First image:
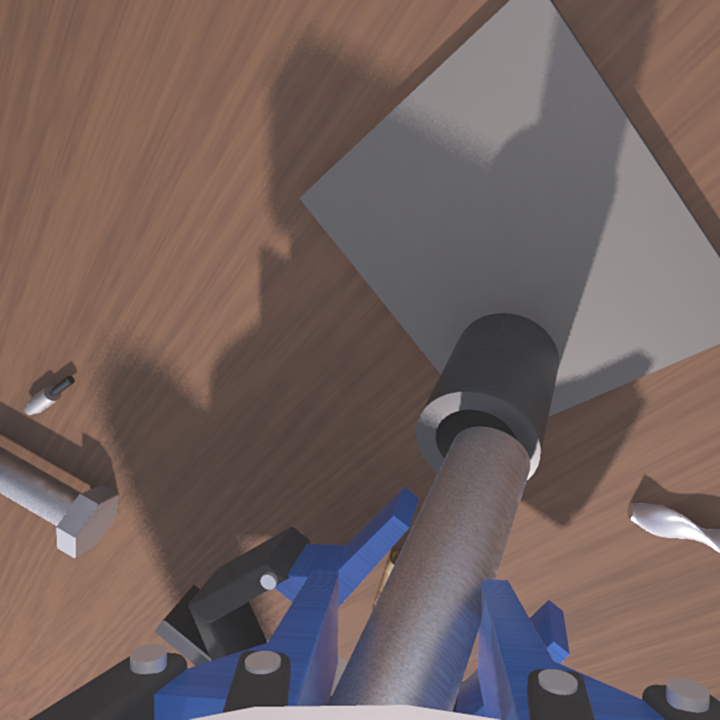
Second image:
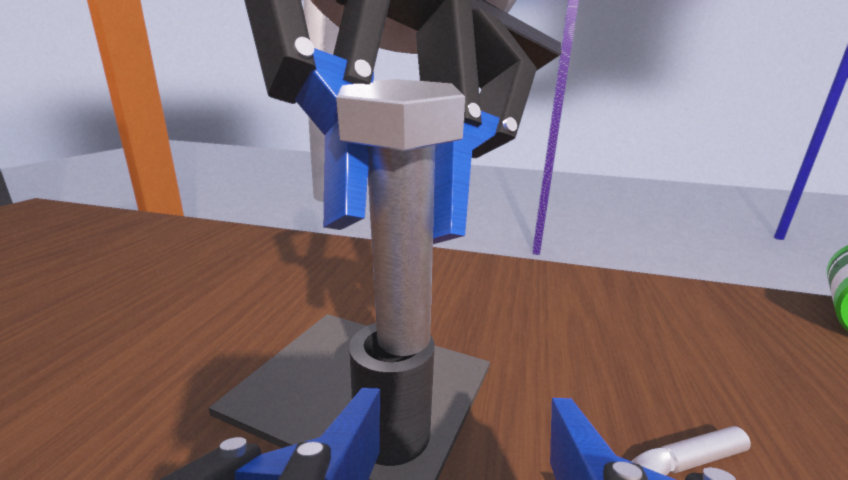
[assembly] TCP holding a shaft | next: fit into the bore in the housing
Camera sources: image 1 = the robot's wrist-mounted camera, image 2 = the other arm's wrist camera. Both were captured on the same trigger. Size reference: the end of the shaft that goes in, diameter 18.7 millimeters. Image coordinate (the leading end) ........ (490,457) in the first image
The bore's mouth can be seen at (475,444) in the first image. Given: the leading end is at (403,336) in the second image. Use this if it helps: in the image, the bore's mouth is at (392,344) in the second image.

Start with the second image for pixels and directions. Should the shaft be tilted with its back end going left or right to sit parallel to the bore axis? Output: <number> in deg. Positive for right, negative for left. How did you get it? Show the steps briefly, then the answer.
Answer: Leading end at (403,336)
50 mm back along its center line: (401,206)
If it were straight, that would be at (405,199)
The difference has a component of 4.3 px left
At about 3.36 px/mm, that's 4.3 / 3.36 = 1.3 mm
Its back end leans asin(1.3 / 50) = 1° that way, so its leading end points right
So: 1
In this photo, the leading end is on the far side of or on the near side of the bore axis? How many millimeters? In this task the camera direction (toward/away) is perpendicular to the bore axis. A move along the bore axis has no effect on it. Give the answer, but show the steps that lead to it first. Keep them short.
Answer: The second image: leading end at (403,336), bore at (392,344)
The first image: leading end at (490,457), bore at (475,444)
Let g be the gap along the axis, d the offset away from the second image's camera, and s the offset to the right in the second image
s ≈ 4.0 mm
In the second image it looks 2.5 mm out along the axis: 0.81 g + 0.59 d - 0.01 s = 2.5
In the first image it looks 1.7 mm out along the axis: 0.64 g - 0.75 d + 0.15 s = 1.7
Solving: g = 2.6 mm, d = 0.7 mm
So: 0.7 mm to the far side
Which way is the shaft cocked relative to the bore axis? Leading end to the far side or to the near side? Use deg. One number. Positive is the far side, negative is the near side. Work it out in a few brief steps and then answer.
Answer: If it were straight, the shaft would be seen about 55° from end-on
It's seen about 48° from end-on
Its back end leans 55 - 48 = 7° to the near side, so its leading end points to the far side
So: 7
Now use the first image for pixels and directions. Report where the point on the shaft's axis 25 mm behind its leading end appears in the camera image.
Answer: (457,540)
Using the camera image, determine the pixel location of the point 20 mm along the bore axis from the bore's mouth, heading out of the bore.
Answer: (455,500)
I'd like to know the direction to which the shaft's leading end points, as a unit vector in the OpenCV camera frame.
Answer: [0.43, -0.57, 0.70]
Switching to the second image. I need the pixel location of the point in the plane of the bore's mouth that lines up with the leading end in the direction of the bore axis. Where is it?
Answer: (403,342)
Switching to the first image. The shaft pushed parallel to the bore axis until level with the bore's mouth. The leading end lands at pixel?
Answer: (492,450)
